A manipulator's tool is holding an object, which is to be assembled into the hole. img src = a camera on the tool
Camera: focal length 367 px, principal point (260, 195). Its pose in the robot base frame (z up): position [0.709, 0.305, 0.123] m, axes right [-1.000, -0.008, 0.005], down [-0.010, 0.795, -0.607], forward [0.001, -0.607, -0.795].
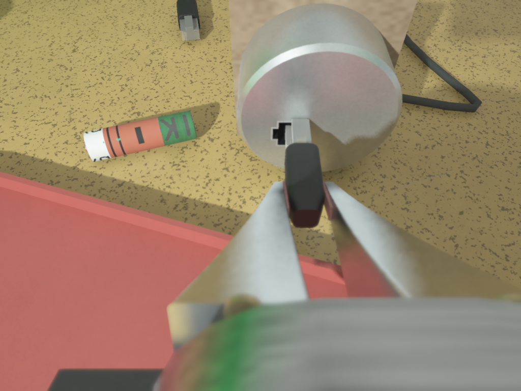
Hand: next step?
Tilt the object's rear end 3° to the far side, pivoting on its leading end. Move the object 5.0 mm left and 1.9 mm to the far side. Then slide it straight in.
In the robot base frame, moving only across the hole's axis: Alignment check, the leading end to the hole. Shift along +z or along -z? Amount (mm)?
-z, 2.5 mm
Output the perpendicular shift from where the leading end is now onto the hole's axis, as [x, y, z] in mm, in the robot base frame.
[4.7, 0.0, -2.5]
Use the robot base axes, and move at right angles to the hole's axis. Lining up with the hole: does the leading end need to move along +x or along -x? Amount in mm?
+x, 4.7 mm
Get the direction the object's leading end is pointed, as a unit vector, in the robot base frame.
[-0.01, -1.00, -0.06]
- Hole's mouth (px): (287, 134)
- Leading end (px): (299, 130)
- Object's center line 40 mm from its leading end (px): (305, 208)
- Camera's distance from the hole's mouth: 15.1 cm
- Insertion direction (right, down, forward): [0.01, -0.79, 0.61]
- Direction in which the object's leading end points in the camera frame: [0.02, -0.76, 0.65]
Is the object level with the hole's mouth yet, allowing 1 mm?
Yes
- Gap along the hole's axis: 0.5 mm
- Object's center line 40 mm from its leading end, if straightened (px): (305, 213)
